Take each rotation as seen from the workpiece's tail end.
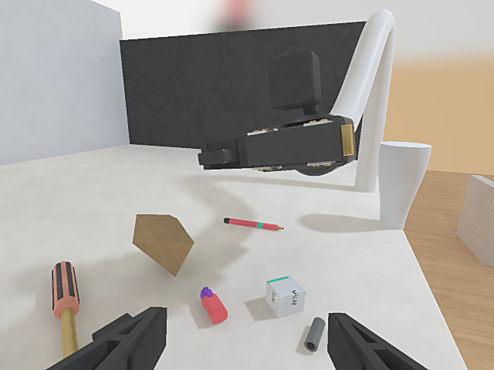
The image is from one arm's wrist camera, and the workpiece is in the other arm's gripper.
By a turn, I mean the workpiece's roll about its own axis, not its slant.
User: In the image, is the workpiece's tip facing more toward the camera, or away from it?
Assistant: Toward
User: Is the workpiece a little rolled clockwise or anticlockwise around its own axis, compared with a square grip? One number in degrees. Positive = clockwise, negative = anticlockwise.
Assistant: 0
